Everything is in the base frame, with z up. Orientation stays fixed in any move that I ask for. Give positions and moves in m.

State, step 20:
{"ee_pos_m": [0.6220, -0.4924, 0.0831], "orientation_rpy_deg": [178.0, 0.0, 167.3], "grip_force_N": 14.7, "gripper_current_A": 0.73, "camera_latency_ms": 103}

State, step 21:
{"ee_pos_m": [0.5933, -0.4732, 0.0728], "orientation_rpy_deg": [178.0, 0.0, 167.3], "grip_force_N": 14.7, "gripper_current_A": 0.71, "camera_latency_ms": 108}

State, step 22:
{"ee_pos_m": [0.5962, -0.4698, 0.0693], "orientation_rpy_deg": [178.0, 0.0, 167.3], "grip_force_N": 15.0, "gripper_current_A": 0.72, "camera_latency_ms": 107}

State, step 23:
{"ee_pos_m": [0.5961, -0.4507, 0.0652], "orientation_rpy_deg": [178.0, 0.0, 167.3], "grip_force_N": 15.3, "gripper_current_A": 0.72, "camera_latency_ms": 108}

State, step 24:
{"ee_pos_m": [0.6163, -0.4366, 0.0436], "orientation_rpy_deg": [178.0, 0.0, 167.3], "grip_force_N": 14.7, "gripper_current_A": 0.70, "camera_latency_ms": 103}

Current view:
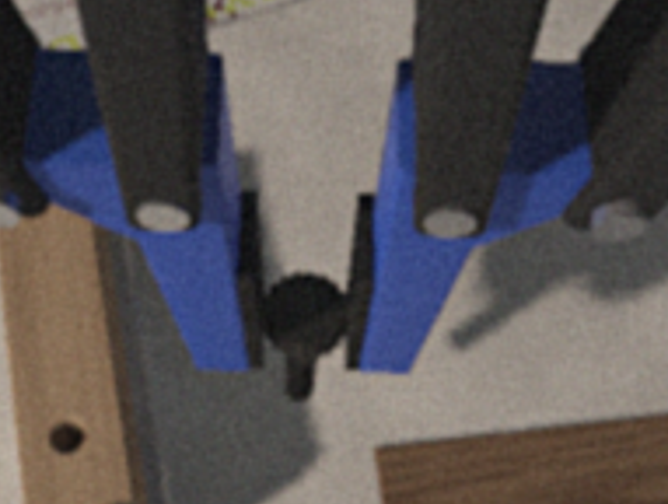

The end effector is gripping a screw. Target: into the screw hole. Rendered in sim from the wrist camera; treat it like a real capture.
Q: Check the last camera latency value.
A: 103 ms

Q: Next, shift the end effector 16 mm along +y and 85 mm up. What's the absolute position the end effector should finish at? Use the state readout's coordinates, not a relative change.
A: [0.6163, -0.4206, 0.1286]

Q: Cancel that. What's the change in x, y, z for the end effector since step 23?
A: [0.0202, 0.0141, -0.0216]
